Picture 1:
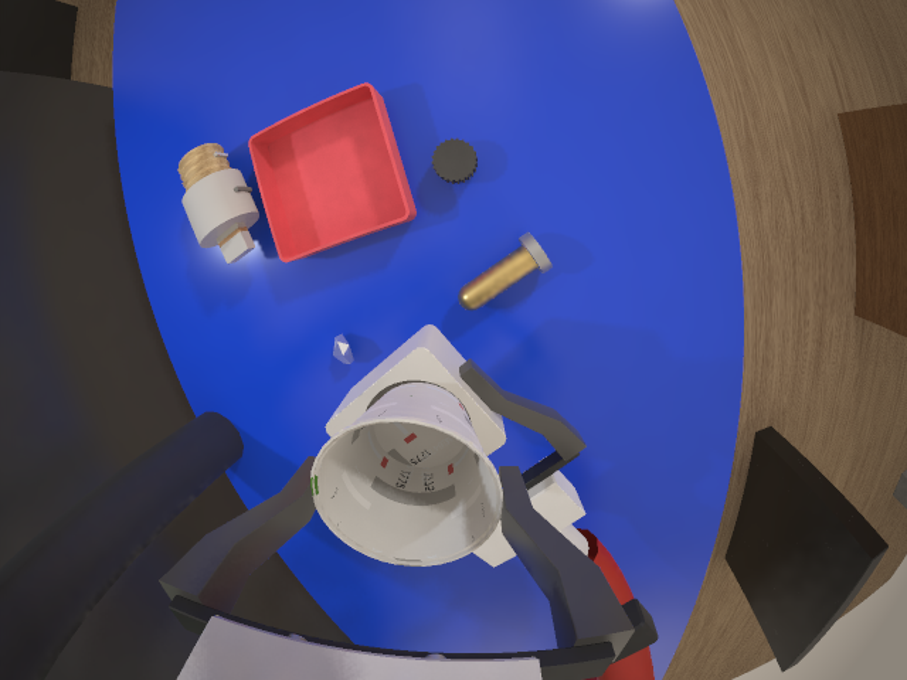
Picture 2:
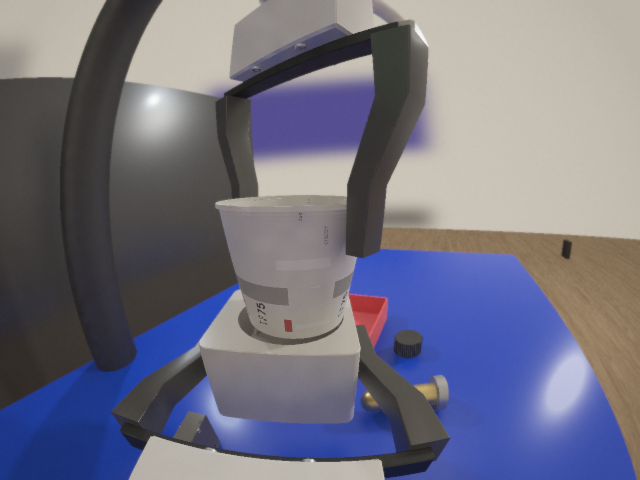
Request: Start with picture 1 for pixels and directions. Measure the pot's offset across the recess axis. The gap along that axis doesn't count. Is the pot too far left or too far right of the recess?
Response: right
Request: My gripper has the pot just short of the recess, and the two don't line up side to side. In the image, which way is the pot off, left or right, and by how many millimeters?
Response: Right, 1.4 mm
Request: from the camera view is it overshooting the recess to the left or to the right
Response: to the right
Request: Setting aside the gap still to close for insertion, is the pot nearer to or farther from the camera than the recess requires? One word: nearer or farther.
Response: nearer
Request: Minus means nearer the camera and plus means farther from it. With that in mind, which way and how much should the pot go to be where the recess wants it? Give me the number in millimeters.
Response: +3.0 mm
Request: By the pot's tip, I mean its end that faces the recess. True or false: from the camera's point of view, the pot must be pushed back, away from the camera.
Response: True
